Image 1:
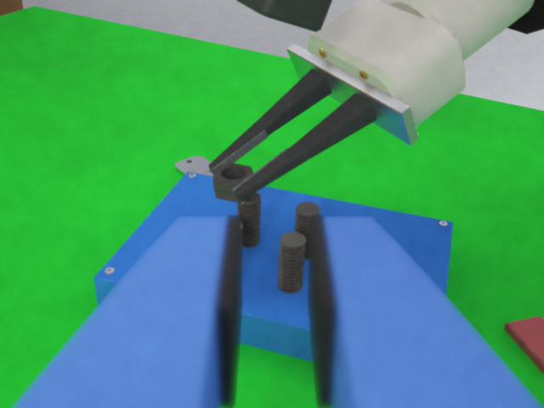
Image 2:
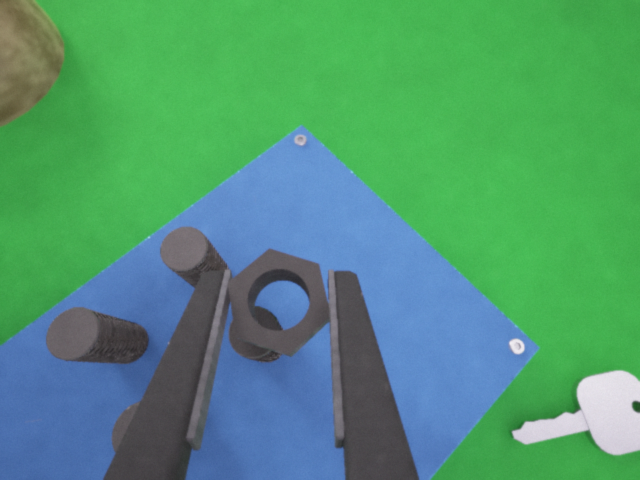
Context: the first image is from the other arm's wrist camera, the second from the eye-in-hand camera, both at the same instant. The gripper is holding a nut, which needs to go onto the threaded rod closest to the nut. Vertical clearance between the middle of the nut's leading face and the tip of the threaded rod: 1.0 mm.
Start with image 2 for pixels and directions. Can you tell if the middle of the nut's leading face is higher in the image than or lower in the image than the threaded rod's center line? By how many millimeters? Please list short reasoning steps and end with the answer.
Leading end at [282, 307], threaded rod at [253, 331]
Gap along the axis ≈ 1.0 mm
Pushed straight on, it lands at [282, 308]
Its miss has a component of 23.6 px up in the image
Scale that way ≈ 4.44 px/mm
Offset = 23.6 / 4.44 = 5.3 mm
Answer: Higher, 5.3 mm

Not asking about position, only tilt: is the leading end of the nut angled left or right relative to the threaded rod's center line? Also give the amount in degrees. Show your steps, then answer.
Leading end at [282, 307]
10 mm back along its center line: [278, 299]
If it were straight, that would be at [278, 299]
The difference has a component of 0.0 px right
At about 4.94 px/mm, that's 0.0 / 4.94 = 0.0 mm
Its rear end leans asin(0.0 / 10) = 0° that way
Answer: 0 degrees

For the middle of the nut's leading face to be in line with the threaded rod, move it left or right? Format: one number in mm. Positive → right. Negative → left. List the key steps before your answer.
Leading end at [282, 307], threaded rod at [253, 331]
Gap along the axis ≈ 1.0 mm
Pushed straight on, it lands at [282, 308]
Its miss has a component of 27.7 px right
Scale that way ≈ 4.39 px/mm
Offset = 27.7 / 4.39 = 6.3 mm
Answer: -6.3
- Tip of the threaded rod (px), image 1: [249, 196]
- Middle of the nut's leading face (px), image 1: [233, 191]
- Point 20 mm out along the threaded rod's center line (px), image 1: [249, 160]
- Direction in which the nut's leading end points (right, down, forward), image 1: [-0.04, 0.84, 0.54]
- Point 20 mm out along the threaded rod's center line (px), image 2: [237, 319]
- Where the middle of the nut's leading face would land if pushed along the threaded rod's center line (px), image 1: [233, 192]
